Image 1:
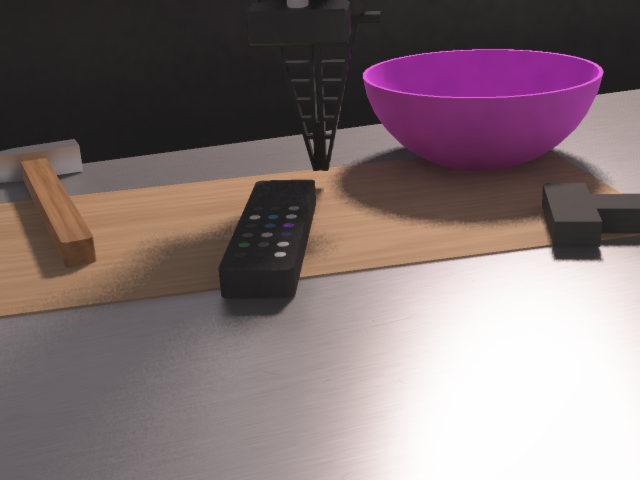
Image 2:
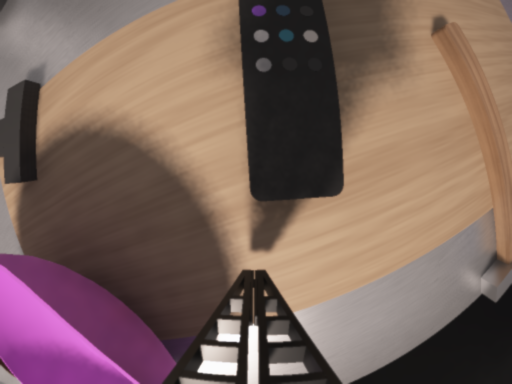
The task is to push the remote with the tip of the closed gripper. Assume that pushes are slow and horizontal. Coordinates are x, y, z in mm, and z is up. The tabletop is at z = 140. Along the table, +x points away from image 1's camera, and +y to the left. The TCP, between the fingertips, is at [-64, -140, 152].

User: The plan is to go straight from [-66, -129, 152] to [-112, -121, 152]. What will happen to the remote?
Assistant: It slides along with almost no turn.
